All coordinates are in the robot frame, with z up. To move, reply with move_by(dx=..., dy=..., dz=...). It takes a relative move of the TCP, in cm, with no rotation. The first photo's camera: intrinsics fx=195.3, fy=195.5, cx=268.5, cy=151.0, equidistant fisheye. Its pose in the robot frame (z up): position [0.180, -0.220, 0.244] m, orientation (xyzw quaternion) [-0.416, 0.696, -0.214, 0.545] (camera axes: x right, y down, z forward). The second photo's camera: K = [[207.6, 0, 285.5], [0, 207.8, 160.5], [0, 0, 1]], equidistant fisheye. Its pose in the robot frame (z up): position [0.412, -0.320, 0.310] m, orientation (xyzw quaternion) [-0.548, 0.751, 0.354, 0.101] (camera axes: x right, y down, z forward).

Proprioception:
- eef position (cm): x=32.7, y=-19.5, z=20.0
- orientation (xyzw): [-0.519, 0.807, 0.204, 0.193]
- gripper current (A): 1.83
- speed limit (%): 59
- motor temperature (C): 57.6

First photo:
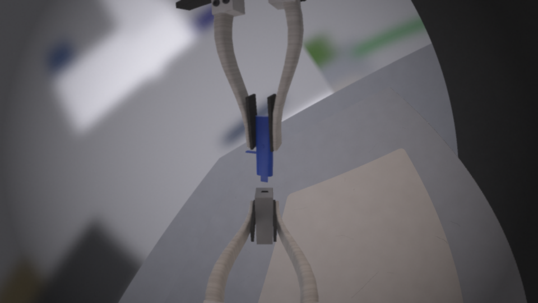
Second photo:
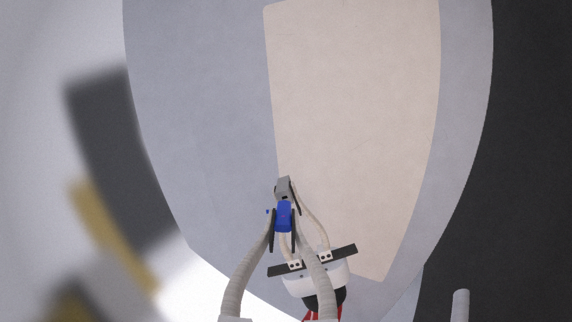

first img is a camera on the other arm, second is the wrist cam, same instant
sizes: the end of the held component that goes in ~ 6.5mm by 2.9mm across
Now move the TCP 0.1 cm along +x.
move_by(dx=0.1, dy=0.0, dz=0.0)
